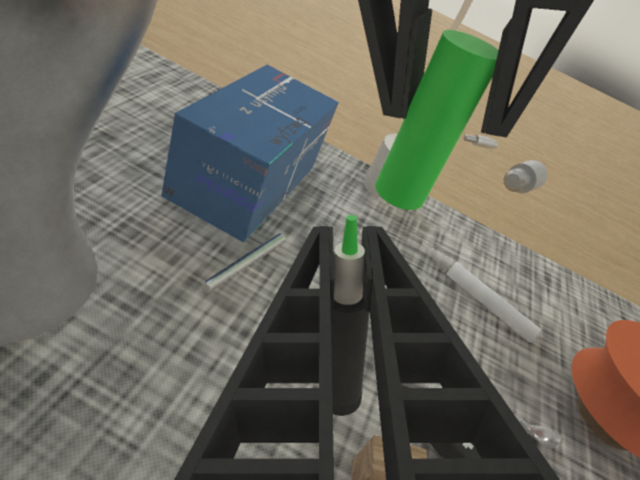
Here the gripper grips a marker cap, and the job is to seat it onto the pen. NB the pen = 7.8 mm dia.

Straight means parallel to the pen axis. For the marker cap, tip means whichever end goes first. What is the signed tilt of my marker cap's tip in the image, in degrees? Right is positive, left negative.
-16°
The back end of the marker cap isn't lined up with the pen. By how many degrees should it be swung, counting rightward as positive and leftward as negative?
-16°
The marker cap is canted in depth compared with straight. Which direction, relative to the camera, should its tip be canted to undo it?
Toward the camera
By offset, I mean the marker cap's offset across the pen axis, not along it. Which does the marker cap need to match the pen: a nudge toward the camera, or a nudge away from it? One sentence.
It needs a nudge toward the camera.
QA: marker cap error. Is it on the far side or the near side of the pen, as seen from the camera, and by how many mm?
Far side, 6.1 mm
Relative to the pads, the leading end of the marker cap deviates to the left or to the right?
left
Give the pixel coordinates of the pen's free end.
[351, 217]
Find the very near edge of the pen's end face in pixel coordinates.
[351, 220]
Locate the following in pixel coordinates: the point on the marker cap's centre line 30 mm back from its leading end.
[460, 69]
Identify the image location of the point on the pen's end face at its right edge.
[356, 218]
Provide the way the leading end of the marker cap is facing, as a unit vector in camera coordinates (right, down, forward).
[-0.28, 0.72, 0.63]
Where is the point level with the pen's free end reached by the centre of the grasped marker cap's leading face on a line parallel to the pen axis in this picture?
[397, 207]
